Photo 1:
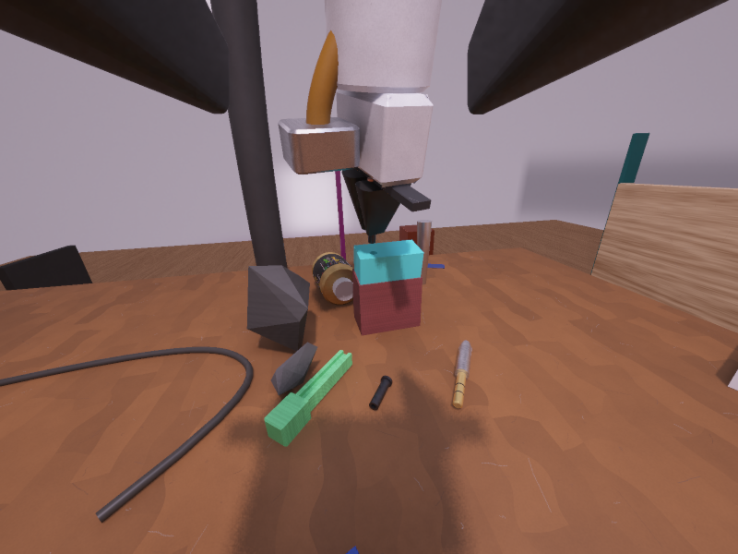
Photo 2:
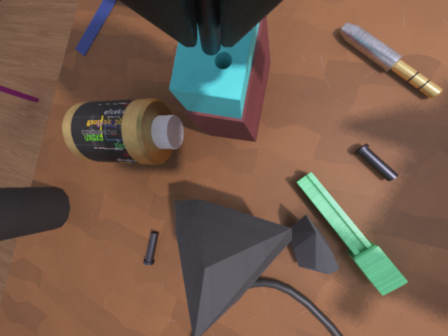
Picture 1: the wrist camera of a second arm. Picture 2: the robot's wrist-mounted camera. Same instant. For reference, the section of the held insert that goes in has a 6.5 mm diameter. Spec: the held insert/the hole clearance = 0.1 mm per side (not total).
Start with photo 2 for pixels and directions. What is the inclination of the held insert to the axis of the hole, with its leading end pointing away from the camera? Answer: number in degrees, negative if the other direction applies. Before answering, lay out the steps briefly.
If it were straight, the held insert would be seen about 34° from end-on
It's seen about 32° from end-on
Its rear end leans 34 - 32 = 2° toward the camera, so its leading end points away from the camera
Answer: 2

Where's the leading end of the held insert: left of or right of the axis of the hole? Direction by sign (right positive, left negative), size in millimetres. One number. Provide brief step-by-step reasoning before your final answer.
Leading end at [211, 45], hole at [223, 60]
Gap along the axis ≈ 9.4 mm
Pushed straight in, it lands at [215, 61]
Its miss has a component of 8.2 px left
Scale that way ≈ 2.65 px/mm
Offset = 8.2 / 2.65 = 3.1 mm
Answer: -3.1
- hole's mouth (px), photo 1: [373, 252]
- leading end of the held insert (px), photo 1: [371, 241]
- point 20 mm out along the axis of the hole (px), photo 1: [373, 231]
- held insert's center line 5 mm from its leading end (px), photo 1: [372, 236]
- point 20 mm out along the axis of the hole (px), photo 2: [215, 20]
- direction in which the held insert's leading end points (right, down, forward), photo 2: [-0.01, 0.00, 1.00]
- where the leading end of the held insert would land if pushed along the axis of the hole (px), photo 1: [371, 251]
